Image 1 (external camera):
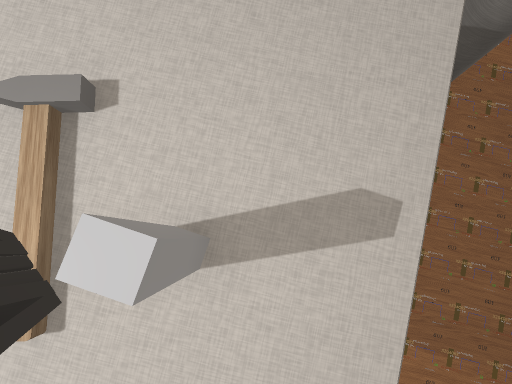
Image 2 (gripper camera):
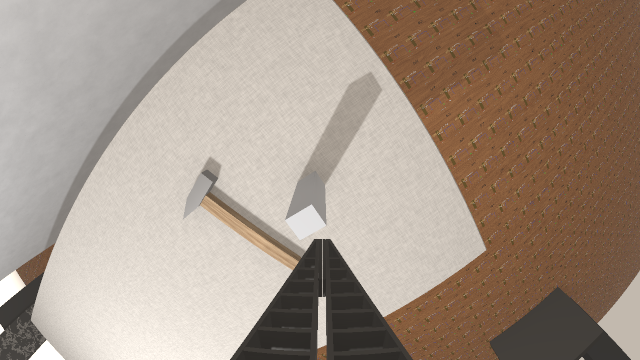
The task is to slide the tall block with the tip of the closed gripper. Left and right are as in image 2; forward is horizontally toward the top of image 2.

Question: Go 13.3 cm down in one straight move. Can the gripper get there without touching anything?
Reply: No.
